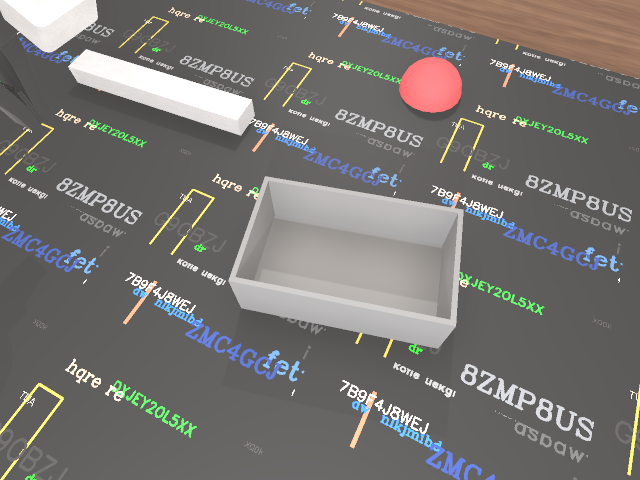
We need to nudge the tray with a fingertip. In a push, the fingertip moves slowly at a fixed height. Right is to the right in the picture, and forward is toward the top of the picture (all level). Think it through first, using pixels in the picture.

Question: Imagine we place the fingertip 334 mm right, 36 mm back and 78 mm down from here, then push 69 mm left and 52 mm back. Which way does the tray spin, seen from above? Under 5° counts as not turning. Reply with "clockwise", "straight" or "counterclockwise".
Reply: Center of mass: (348, 264)
Path: (436, 206) to (363, 258)
The line of the push goes through the center of mass.
The fingertip meets that side 41° from head-on, so it slides along it, and the force ends up left of the center of mass.
That turns it clockwise.
Answer: clockwise
